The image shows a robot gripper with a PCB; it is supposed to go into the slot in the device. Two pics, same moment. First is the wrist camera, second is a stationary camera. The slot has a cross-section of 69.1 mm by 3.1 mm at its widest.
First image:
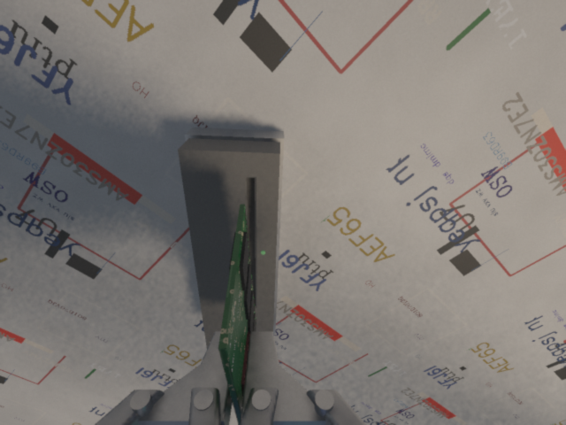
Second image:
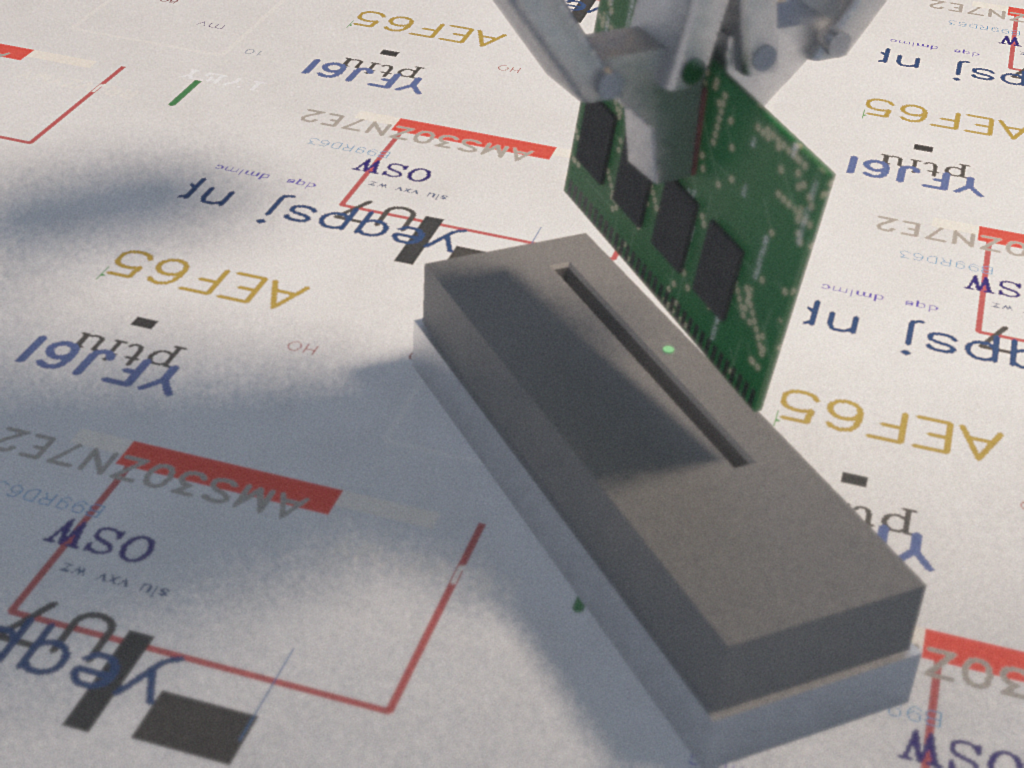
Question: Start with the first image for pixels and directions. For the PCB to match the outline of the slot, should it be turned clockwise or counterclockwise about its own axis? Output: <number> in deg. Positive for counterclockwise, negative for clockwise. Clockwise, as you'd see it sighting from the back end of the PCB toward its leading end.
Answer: -2

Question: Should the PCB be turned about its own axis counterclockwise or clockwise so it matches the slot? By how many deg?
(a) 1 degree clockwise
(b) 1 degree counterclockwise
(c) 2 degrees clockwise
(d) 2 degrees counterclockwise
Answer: c

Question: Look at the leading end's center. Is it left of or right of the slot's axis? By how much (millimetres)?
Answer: Right, 1 mm

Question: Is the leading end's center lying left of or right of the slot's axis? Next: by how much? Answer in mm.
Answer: Right, 1 mm

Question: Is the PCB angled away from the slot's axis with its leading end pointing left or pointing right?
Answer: Left

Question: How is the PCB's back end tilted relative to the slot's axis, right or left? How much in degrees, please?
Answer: Right, 3 degrees

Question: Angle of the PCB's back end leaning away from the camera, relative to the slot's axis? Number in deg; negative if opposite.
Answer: 6

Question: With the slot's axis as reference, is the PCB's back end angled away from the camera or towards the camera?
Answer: Away
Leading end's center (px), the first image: [249, 273]
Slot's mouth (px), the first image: [251, 251]
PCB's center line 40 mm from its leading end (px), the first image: [240, 383]
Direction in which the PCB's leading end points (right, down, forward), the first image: [-0.03, -0.60, 0.80]
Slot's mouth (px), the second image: [644, 356]
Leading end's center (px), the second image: [655, 293]
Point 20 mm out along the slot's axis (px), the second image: [655, 263]
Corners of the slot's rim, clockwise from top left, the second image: [554, 266], [568, 263], [750, 461], [734, 465]
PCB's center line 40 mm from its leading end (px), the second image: [702, 102]
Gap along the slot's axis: 14 mm
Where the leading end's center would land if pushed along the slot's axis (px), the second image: [647, 356]
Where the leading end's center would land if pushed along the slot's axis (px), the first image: [252, 252]
